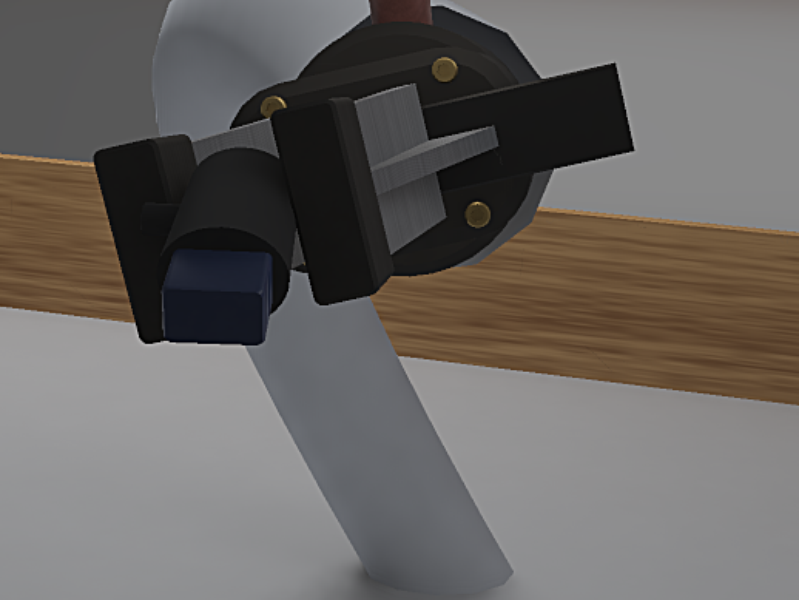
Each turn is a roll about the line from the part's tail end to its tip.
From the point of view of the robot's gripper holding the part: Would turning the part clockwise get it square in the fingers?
yes
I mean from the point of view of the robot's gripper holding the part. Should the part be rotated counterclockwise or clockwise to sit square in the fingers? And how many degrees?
clockwise, 17°
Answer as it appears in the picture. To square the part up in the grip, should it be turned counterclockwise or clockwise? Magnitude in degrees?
counterclockwise, 17°
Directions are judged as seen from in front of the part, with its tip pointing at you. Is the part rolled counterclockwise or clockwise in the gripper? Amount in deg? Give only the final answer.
clockwise, 17°
